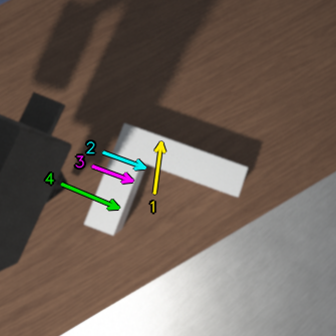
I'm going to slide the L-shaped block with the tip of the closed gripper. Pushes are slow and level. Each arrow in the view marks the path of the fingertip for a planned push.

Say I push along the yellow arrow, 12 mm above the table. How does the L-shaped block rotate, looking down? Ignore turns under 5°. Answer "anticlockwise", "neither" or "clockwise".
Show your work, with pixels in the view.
The push goes from (154, 193) to (161, 143).
In the view, it goes mostly up.
The center of mass is at (158, 172).
The push's line passes through the center of mass.
Pushing up, through the center of mass, slides it with almost no turn.
Answer: neither
